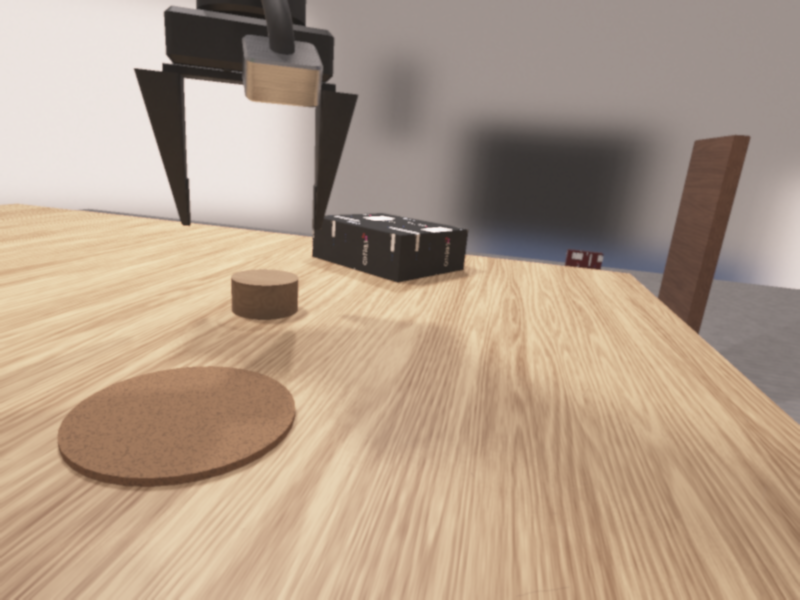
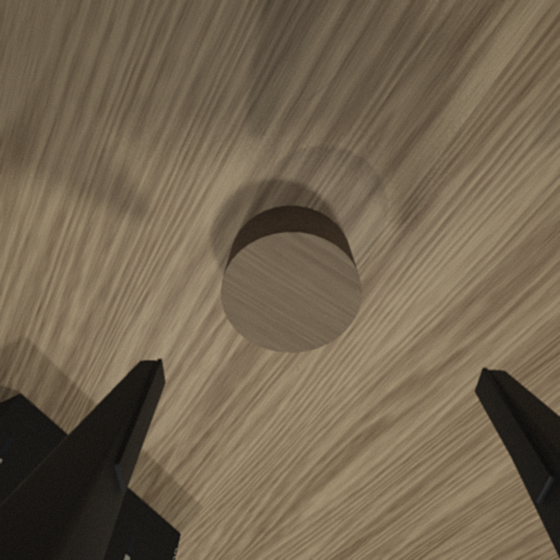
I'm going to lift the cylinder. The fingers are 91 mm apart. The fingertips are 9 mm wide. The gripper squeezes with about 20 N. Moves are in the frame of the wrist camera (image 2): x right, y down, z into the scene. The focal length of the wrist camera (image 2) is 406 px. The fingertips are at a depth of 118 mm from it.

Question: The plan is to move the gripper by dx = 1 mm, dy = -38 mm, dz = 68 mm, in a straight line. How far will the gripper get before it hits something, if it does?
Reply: About 68 mm
